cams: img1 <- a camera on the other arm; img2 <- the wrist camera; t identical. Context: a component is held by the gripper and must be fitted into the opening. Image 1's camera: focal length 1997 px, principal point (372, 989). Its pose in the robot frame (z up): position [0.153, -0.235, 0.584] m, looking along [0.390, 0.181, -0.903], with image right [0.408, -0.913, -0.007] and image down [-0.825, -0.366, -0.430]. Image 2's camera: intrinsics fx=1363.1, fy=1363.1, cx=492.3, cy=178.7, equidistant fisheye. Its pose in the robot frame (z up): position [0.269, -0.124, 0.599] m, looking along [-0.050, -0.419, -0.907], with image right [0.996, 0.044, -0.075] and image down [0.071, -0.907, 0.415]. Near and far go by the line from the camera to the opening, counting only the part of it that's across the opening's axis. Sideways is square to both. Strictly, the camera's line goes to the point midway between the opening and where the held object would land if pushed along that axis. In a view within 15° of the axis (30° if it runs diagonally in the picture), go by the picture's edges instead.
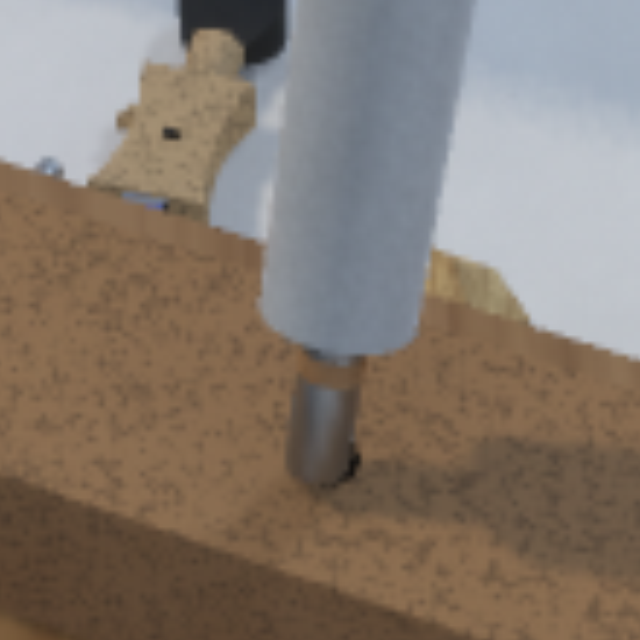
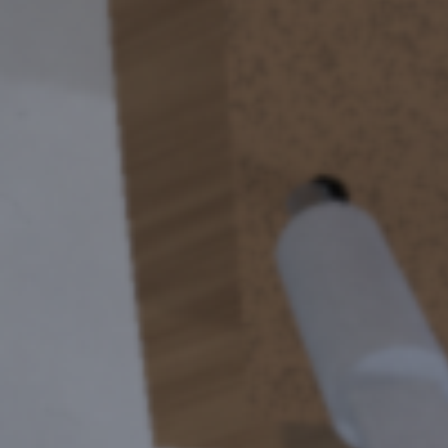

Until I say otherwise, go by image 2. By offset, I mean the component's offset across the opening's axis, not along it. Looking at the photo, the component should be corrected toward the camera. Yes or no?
Yes
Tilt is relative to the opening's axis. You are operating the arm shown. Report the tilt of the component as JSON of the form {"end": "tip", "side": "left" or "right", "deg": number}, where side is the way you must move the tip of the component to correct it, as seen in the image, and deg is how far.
{"end": "tip", "side": "right", "deg": 20}
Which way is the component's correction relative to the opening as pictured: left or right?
Right
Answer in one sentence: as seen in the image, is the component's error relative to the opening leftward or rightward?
Its error is leftward.
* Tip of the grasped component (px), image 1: (315, 469)
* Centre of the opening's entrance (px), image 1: (325, 459)
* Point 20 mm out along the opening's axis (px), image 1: (316, 256)
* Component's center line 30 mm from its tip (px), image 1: (378, 53)
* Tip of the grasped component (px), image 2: (307, 200)
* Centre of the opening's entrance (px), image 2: (326, 196)
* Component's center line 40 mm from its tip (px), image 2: (394, 402)
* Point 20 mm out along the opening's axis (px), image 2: (288, 284)
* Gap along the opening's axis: 0.0010 m
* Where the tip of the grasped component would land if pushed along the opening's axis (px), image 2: (309, 196)
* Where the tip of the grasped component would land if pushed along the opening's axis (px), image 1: (315, 478)
